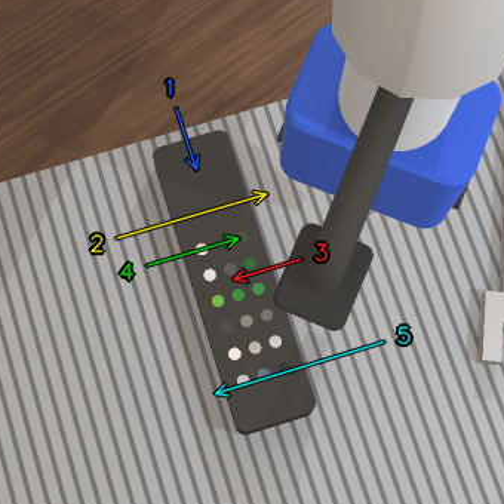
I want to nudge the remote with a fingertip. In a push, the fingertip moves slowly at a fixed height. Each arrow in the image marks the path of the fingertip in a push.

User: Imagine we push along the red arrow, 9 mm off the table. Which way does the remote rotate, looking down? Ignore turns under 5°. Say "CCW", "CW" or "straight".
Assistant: straight
